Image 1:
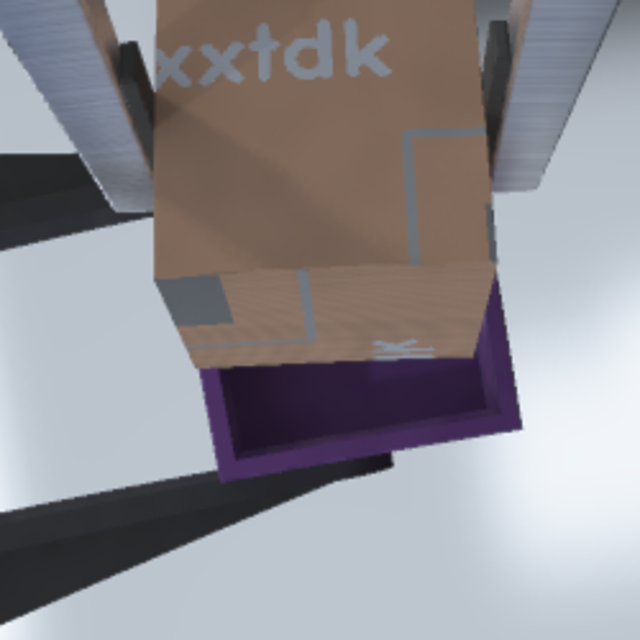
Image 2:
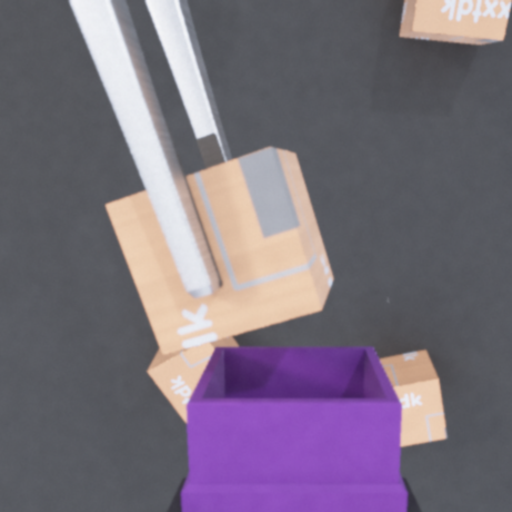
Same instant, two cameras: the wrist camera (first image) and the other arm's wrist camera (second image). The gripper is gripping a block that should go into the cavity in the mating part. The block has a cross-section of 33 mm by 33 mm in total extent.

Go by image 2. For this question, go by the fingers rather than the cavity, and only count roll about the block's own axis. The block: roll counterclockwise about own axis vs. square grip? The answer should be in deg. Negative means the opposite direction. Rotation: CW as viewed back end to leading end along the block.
0
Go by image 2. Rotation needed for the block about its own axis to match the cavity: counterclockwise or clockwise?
Counterclockwise
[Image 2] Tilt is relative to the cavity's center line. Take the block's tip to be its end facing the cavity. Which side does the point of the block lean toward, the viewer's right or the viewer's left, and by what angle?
The viewer's right, 18°
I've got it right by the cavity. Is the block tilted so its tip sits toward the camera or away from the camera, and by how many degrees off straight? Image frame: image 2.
Tip toward the camera, 2°
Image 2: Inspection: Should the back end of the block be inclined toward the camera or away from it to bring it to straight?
The back end should be inclined 2° toward the camera.
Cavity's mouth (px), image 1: (345, 303)
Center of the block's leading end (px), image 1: (328, 234)
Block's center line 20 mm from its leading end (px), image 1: (322, 163)
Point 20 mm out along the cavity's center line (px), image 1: (348, 296)
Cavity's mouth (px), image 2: (294, 370)
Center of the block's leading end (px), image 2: (256, 313)
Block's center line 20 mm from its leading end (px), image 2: (226, 225)
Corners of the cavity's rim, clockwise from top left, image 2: (223, 348), (364, 348), (386, 398), (201, 398)
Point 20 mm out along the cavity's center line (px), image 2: (294, 282)
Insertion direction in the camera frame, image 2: [0.00, 0.97, 0.24]
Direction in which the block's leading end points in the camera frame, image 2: [0.30, 0.93, 0.22]
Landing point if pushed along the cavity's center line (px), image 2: (257, 371)
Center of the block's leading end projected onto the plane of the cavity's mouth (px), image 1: (328, 244)
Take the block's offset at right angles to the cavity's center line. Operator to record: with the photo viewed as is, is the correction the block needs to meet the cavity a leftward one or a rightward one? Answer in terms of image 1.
Rightward
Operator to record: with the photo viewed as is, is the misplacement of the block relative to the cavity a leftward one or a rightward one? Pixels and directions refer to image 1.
Leftward
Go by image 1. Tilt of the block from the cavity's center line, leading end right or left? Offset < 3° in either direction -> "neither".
neither
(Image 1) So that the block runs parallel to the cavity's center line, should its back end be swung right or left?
Right
